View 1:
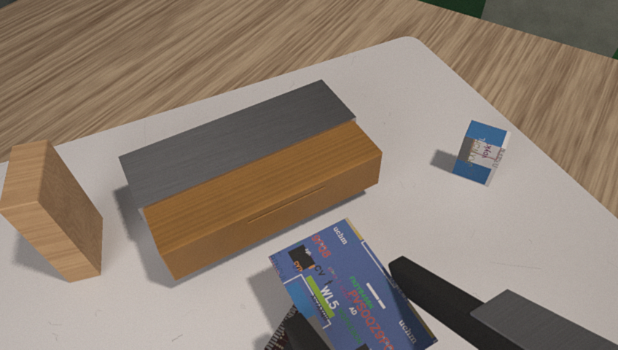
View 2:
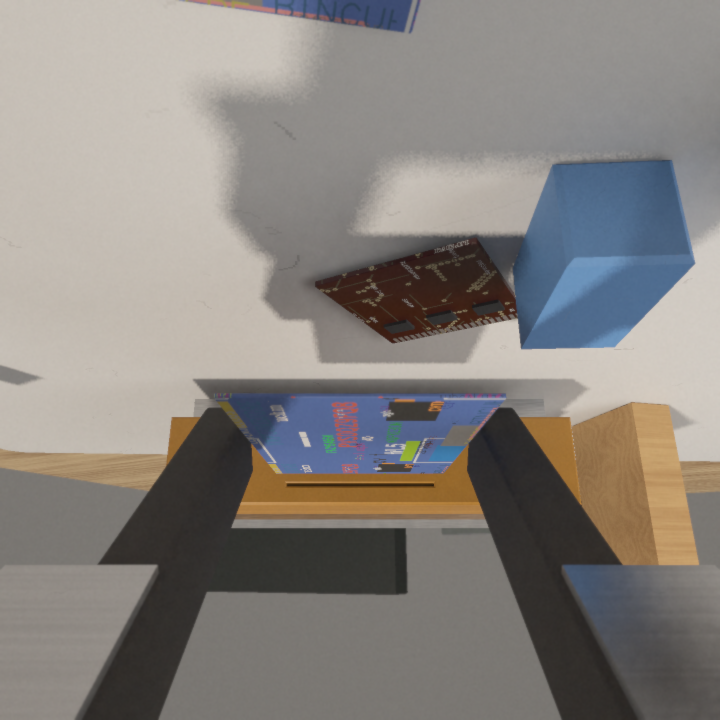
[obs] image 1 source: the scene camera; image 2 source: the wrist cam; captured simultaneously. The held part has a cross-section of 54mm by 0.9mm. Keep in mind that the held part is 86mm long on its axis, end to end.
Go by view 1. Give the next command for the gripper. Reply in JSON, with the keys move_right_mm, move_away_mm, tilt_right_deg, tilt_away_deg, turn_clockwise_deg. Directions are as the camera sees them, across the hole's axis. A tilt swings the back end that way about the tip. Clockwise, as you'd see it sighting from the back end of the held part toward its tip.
{"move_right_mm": 0.0, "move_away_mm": -0.1, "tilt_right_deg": 0, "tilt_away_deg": 0, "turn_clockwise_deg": 0}
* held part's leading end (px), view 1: (308, 236)
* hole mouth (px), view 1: (287, 204)
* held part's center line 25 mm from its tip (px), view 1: (330, 269)
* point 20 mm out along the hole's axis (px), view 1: (302, 227)
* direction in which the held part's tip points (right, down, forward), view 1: [-0.49, -0.66, 0.57]
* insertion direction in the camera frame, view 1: [-0.49, -0.66, 0.57]
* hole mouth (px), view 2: (360, 484)
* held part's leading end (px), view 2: (359, 472)
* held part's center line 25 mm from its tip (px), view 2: (359, 457)
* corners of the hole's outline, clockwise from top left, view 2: (289, 483), (431, 483), (431, 486), (288, 486)
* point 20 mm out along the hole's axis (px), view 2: (360, 476)
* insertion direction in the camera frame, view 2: [0.00, 0.35, 0.94]
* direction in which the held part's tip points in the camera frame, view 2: [0.00, 0.35, 0.94]
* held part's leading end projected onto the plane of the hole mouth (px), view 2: (359, 484)
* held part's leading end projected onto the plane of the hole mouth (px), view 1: (287, 204)
